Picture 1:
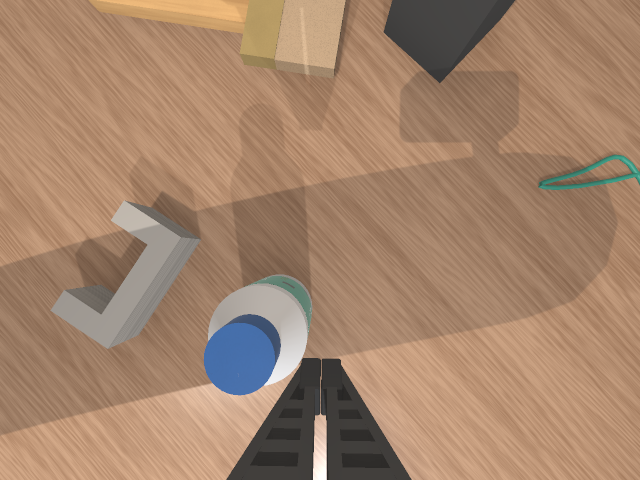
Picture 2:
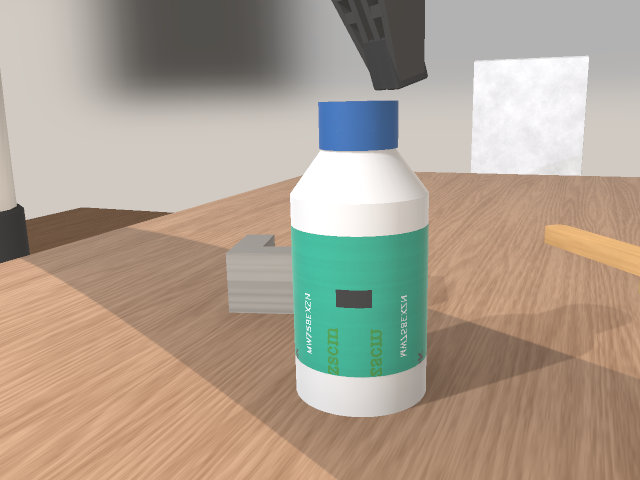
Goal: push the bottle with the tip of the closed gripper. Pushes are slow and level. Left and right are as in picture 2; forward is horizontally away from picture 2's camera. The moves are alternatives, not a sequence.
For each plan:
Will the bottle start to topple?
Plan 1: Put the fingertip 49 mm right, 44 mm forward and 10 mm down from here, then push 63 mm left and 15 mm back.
Yes.
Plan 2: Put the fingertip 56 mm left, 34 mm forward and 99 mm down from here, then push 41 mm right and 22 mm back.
No.
